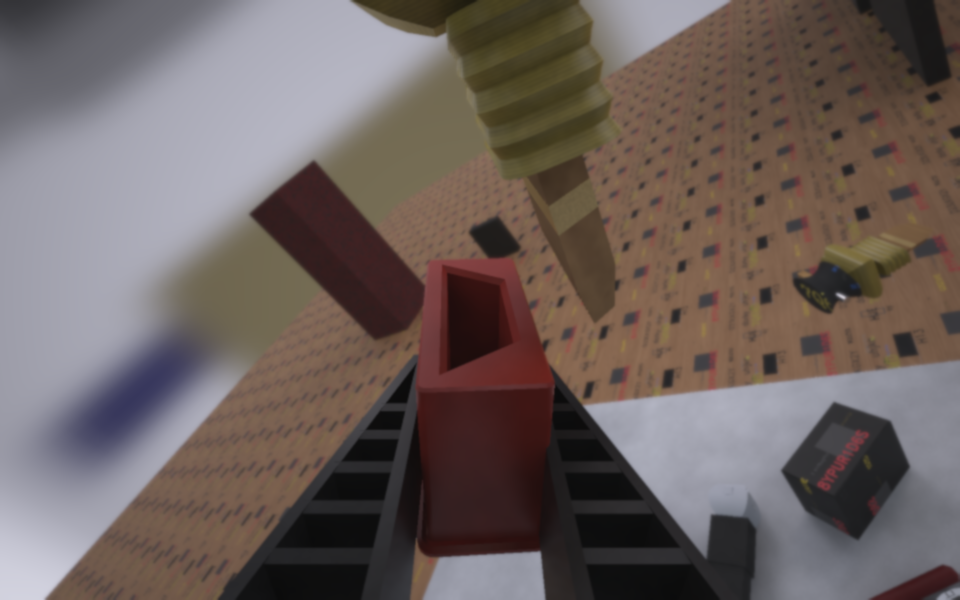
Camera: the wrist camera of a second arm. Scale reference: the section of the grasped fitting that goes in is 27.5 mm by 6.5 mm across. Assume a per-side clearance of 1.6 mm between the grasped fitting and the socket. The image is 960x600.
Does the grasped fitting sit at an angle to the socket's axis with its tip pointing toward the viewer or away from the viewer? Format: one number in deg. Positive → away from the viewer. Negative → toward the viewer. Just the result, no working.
3.9
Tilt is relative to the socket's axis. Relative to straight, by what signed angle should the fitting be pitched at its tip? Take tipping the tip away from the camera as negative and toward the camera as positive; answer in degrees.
+3.9°
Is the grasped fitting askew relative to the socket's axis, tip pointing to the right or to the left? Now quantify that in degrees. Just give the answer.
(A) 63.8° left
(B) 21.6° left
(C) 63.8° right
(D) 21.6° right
D
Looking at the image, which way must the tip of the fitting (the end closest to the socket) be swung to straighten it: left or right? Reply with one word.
left
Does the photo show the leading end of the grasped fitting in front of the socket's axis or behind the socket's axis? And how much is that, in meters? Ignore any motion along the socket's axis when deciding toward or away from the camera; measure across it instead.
0.0036 m behind
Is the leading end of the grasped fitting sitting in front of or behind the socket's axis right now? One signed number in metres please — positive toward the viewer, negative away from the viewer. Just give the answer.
-0.0036
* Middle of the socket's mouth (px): (476, 306)
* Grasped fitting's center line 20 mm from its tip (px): (553, 181)
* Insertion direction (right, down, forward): [0.00, 0.90, 0.44]
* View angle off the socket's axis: 62.5°
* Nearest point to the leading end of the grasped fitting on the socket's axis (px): (476, 297)
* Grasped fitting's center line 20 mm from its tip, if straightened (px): (605, 170)
